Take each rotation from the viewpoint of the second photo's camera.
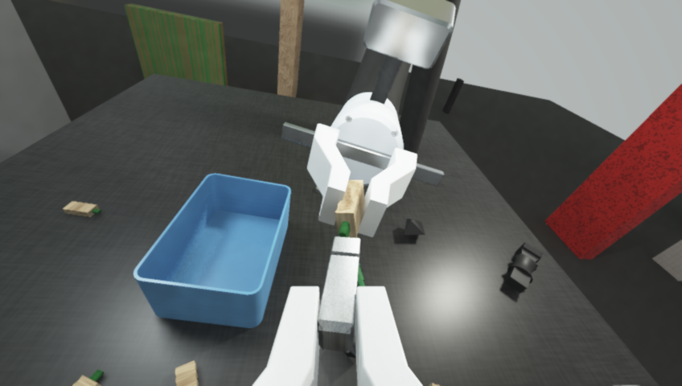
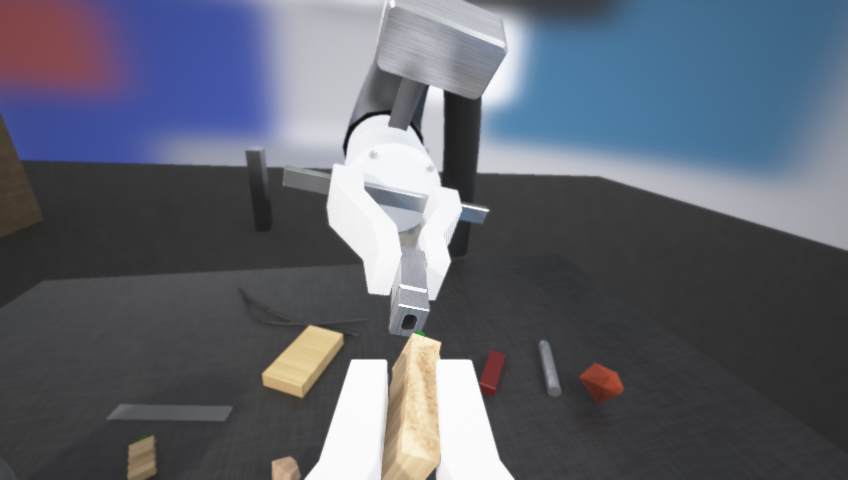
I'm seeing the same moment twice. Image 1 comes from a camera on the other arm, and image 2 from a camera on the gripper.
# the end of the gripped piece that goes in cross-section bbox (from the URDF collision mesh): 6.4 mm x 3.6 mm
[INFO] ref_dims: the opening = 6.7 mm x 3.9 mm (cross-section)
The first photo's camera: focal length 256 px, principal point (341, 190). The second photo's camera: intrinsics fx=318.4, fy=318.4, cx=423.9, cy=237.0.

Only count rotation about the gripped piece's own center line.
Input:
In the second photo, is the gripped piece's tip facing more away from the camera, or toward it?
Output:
away

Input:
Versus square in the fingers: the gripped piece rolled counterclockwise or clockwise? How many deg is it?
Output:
clockwise, 22 degrees

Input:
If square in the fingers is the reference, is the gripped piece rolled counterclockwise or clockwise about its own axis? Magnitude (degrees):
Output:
clockwise, 22 degrees
